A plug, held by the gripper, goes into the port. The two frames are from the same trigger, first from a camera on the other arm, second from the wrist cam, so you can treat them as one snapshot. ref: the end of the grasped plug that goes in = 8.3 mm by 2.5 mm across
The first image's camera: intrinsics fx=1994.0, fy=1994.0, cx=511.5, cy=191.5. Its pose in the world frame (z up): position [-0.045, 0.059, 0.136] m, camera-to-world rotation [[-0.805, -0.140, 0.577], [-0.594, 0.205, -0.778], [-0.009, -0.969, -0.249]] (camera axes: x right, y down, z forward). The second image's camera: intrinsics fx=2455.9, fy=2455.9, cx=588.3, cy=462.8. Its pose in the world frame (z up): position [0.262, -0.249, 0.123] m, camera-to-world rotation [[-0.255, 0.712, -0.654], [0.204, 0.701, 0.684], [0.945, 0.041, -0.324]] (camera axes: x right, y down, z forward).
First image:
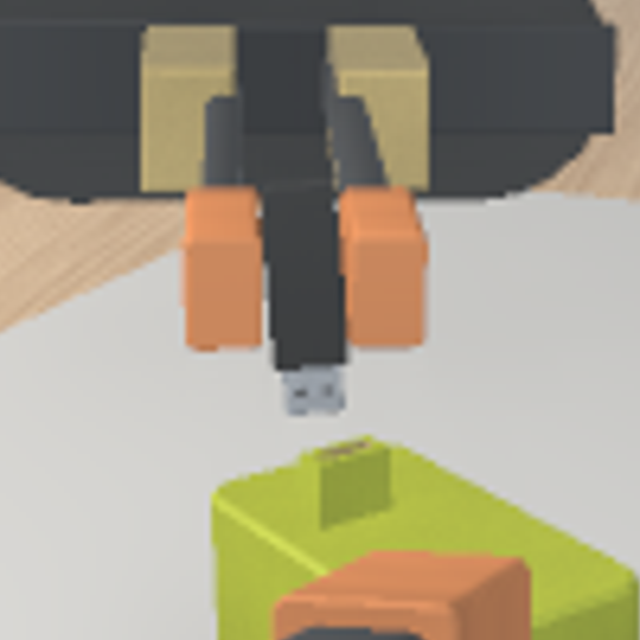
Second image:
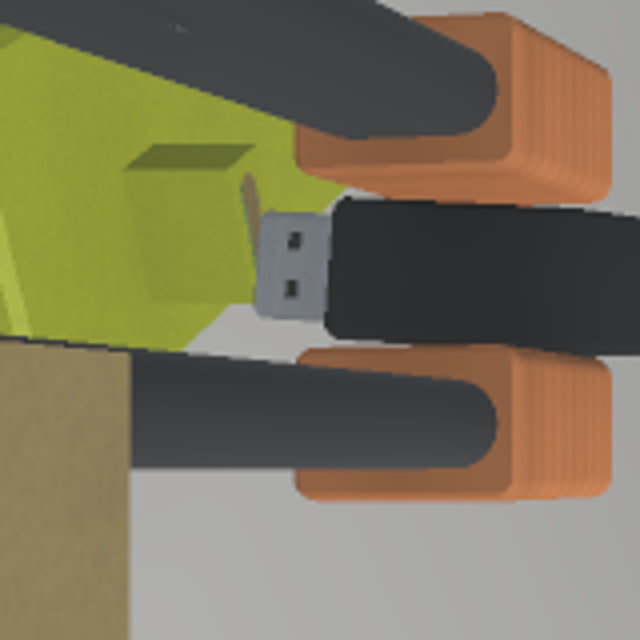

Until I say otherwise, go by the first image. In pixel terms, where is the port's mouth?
(344, 450)

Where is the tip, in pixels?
(315, 411)

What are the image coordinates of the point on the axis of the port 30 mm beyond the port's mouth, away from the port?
(337, 240)

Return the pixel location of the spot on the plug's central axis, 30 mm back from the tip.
(298, 202)

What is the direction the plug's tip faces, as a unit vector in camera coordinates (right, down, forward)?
[0.06, 0.98, 0.21]

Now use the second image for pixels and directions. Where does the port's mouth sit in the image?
(255, 224)

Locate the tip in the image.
(263, 264)

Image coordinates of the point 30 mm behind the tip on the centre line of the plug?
(625, 286)

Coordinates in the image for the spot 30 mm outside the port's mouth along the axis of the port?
(611, 227)

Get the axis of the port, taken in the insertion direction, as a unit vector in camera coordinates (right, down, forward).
[-0.95, -0.04, 0.32]

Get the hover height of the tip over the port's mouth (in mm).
3.7 mm

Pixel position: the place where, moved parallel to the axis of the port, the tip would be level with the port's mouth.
(219, 263)

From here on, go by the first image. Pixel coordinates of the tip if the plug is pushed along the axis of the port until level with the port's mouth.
(316, 436)

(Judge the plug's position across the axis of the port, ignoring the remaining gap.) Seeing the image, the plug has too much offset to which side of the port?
The left

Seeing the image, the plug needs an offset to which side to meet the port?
The right

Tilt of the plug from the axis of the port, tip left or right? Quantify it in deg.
right, 3°

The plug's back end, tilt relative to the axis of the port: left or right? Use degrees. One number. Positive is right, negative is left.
-3

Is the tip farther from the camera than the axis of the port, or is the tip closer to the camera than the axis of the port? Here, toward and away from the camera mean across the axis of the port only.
farther

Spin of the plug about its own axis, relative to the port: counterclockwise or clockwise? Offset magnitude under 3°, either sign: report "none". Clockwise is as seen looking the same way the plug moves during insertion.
clockwise

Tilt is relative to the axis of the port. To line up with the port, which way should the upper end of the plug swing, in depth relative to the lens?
Toward the lens

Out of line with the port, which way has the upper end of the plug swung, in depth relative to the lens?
Away from the lens
